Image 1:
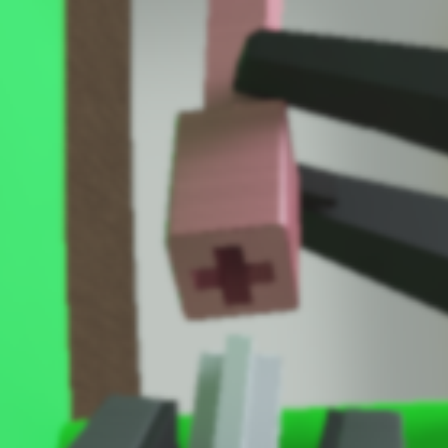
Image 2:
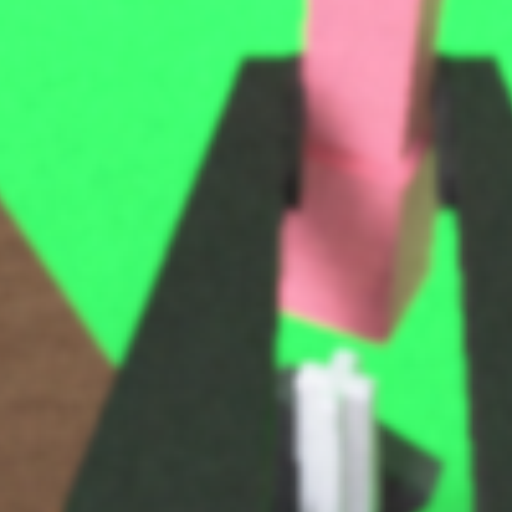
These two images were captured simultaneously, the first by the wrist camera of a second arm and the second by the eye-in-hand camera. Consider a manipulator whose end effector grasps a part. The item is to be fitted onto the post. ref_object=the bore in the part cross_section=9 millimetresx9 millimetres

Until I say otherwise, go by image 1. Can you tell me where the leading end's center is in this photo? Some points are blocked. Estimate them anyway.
[233, 276]
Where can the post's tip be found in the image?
[242, 358]
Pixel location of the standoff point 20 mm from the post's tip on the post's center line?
[257, 219]
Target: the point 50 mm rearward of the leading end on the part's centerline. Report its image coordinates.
[244, 16]
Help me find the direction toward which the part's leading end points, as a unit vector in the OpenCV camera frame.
[0.13, 0.74, -0.66]
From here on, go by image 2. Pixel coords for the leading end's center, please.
[352, 288]
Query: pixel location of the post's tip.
[337, 376]
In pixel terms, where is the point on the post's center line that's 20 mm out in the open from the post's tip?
[335, 249]
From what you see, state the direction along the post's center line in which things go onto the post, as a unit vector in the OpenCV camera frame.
[0.00, 0.80, 0.60]
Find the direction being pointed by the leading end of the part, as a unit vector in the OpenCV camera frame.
[-0.06, 0.83, 0.55]
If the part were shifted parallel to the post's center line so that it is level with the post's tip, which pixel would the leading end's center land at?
[352, 365]
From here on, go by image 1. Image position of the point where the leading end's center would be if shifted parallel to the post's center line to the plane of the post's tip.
[222, 364]
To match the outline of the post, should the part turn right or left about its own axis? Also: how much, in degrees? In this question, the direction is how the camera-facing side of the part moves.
Right, 6.3 deg
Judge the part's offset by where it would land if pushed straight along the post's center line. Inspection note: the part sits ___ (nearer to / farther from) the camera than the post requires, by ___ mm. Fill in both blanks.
Farther from, 1 mm
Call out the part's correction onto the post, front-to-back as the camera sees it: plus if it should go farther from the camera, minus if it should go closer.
-1 mm
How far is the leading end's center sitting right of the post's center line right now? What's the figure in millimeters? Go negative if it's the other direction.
-2
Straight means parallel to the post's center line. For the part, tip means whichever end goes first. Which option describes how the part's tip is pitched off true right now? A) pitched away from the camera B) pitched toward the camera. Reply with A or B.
B
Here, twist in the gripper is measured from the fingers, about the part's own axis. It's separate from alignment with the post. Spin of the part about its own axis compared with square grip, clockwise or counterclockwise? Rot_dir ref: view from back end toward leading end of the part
Clockwise
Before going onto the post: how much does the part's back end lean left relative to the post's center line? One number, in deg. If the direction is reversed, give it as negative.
3.9
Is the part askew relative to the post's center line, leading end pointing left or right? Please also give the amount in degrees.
Right, 3.9 deg
